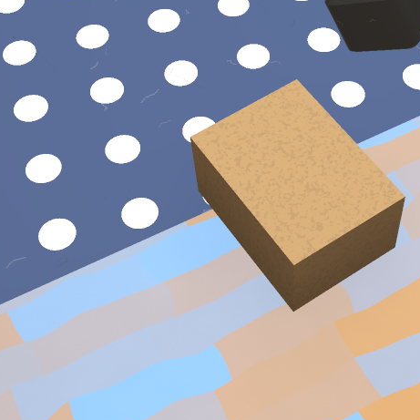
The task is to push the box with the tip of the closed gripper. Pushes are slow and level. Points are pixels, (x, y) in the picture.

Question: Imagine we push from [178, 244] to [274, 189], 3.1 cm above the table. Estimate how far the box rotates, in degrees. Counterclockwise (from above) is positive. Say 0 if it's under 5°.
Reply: 0
